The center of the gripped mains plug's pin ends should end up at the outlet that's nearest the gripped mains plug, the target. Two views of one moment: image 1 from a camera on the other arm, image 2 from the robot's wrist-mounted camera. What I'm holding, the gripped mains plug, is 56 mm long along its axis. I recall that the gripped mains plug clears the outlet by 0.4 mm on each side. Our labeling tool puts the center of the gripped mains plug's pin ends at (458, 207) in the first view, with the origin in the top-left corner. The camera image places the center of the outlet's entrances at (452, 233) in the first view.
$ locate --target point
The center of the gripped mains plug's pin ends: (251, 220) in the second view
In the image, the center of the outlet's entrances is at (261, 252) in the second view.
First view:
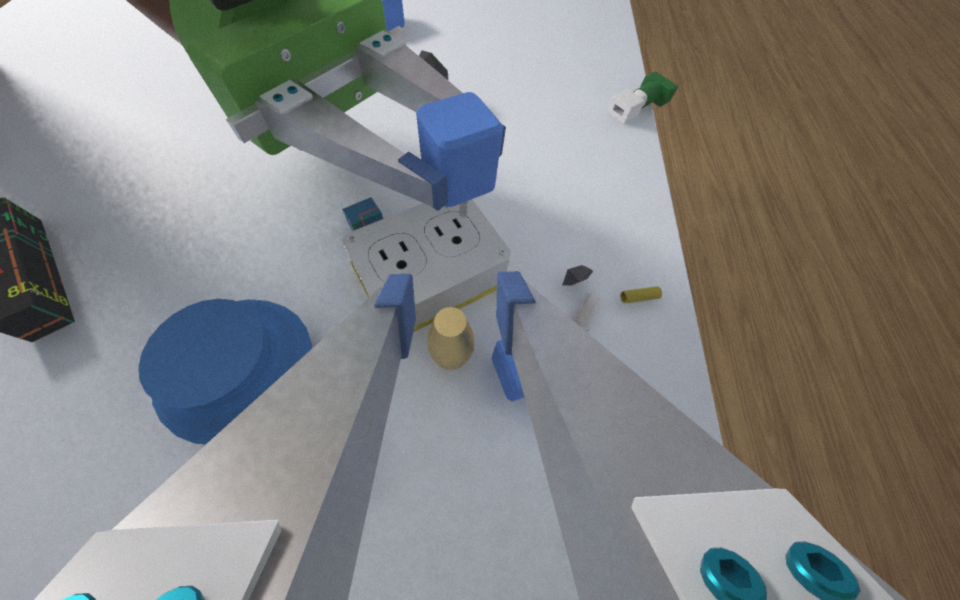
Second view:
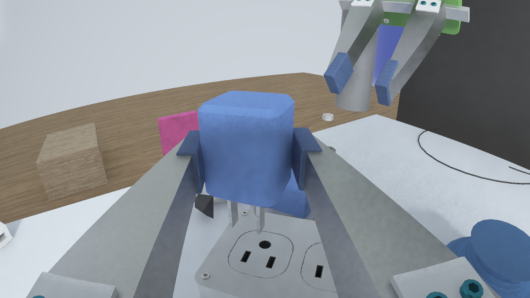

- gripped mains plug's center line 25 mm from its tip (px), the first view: (458, 172)
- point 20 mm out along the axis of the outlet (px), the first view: (451, 210)
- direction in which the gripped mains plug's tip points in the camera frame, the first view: [-0.05, 0.45, 0.89]
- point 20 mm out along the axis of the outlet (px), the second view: (261, 222)
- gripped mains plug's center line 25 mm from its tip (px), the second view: (249, 172)
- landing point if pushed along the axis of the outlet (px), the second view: (252, 250)
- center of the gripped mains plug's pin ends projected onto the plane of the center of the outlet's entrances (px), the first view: (458, 229)
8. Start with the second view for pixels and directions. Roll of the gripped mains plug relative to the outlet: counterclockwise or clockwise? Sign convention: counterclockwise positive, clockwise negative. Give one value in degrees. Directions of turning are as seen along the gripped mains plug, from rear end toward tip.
-2
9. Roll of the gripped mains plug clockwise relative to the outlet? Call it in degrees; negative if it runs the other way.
+2
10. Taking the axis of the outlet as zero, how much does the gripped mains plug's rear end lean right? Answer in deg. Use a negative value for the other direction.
0
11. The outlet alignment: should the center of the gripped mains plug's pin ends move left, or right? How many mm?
4.4 mm right
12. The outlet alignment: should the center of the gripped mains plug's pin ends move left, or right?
right
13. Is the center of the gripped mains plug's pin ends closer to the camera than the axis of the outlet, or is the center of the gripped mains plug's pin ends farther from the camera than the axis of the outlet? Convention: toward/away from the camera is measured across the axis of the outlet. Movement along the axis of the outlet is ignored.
farther
